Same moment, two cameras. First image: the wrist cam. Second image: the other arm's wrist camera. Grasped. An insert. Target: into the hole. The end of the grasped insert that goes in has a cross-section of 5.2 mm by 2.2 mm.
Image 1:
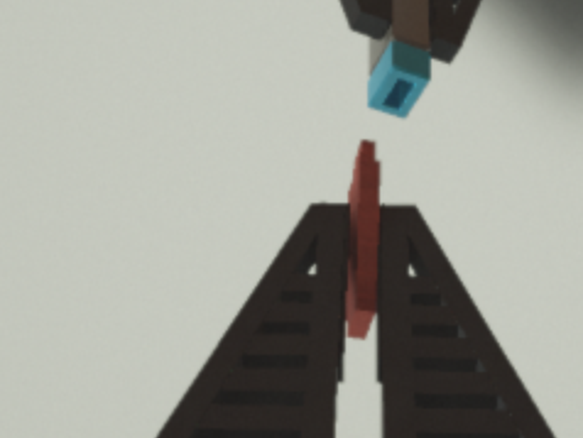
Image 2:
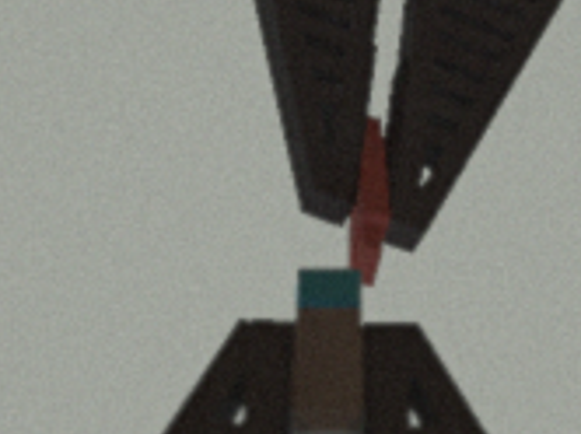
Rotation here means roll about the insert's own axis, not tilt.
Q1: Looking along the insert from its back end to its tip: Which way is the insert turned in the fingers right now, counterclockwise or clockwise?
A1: Clockwise

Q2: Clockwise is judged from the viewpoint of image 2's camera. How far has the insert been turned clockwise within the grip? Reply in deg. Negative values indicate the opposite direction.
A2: -11

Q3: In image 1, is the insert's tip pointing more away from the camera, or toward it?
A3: Away
